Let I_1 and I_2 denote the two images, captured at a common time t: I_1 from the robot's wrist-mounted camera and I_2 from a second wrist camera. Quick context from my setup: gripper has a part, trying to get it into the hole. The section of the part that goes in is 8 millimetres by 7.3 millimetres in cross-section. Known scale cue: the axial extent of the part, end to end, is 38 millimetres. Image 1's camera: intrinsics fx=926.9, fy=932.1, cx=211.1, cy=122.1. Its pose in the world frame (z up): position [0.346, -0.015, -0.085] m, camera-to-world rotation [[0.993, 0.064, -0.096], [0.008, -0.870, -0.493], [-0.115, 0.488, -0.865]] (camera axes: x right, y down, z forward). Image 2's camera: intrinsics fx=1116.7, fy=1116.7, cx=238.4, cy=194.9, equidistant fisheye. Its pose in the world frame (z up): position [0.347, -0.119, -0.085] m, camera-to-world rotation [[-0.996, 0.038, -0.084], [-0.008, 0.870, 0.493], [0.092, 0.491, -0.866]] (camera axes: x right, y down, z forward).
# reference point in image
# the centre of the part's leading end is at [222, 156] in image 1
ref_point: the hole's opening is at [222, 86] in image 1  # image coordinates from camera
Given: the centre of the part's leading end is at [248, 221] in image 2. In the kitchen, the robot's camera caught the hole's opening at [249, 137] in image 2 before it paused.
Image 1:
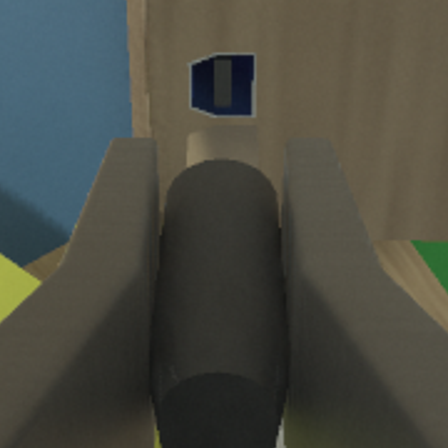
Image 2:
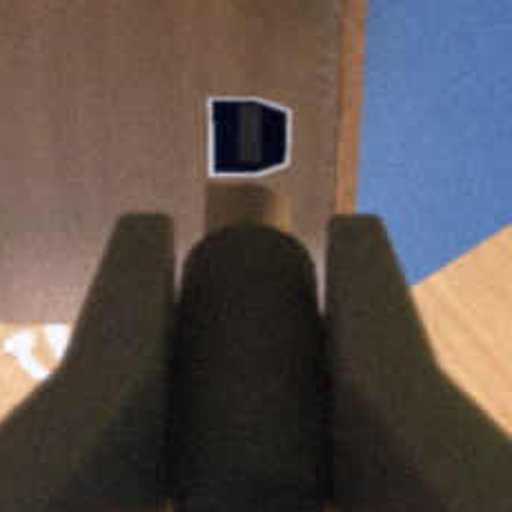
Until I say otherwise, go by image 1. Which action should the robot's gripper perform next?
It's lined up and straight, so guide it straight in.
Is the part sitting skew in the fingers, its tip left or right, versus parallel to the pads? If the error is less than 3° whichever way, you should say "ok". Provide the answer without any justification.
ok
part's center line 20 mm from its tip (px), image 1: [220, 273]
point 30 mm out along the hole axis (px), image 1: [220, 230]
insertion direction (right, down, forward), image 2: [0.01, -0.49, 0.87]
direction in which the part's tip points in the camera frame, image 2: [0.00, -0.49, 0.87]
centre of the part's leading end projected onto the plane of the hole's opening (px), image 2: [248, 137]
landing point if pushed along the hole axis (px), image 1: [223, 85]
